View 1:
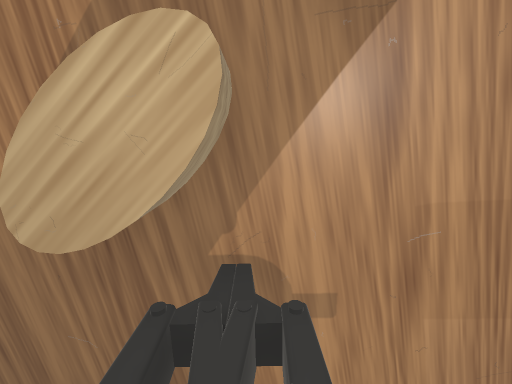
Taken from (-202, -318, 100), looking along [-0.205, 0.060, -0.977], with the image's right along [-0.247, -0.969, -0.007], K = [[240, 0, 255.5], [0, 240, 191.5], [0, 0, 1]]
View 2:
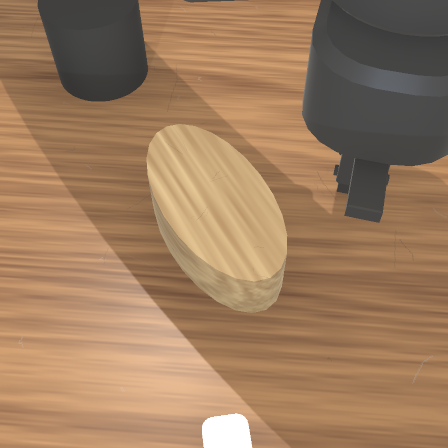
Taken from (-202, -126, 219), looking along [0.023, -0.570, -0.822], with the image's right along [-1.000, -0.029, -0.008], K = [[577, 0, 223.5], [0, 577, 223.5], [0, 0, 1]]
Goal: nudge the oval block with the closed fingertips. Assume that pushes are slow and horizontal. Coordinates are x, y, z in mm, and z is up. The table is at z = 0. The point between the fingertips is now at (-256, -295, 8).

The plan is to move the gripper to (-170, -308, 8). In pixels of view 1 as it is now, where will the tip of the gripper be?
(205, 53)

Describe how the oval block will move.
It slides, and turns counterclockwise by about 35° (seen from above).

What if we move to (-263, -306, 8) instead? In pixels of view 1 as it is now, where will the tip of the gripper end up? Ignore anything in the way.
(263, 288)

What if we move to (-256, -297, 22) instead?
(238, 298)
